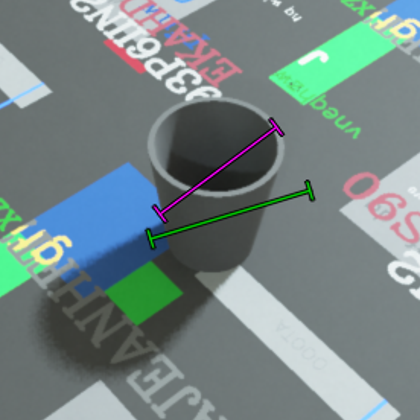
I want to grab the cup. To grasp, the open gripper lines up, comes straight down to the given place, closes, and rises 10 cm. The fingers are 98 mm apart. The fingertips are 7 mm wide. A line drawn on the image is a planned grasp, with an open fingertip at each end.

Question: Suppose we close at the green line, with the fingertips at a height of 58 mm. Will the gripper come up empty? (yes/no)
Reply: yes
